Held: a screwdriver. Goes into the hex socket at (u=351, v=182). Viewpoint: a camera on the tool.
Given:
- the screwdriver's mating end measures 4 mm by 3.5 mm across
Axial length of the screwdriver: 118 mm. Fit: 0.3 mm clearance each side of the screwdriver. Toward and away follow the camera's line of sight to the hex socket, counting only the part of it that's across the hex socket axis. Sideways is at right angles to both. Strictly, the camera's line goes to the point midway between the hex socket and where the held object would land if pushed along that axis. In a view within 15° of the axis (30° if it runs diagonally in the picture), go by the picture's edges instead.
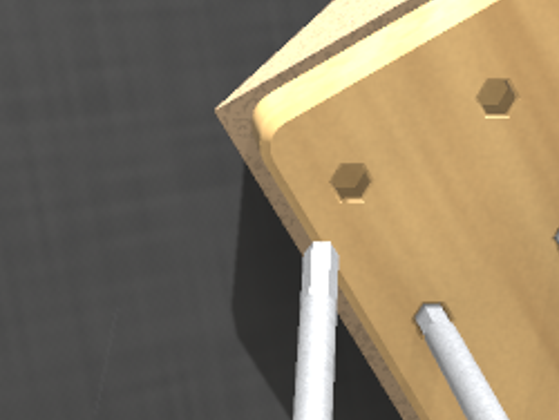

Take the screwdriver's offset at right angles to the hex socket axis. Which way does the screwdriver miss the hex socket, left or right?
left

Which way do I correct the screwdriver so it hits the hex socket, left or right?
right

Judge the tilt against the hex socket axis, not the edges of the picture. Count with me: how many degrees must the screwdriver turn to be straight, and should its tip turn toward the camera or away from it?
12 degrees, away from the camera.

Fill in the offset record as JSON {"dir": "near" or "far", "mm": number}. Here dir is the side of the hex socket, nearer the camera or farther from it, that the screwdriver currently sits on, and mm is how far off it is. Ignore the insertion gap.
{"dir": "far", "mm": 2.5}

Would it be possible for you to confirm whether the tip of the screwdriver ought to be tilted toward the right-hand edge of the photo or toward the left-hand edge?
It ought to be tilted toward the left-hand edge.

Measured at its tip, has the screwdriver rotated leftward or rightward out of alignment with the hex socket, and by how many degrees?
Rightward, 16°

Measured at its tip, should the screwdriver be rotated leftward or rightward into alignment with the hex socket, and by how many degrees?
Leftward, 16°
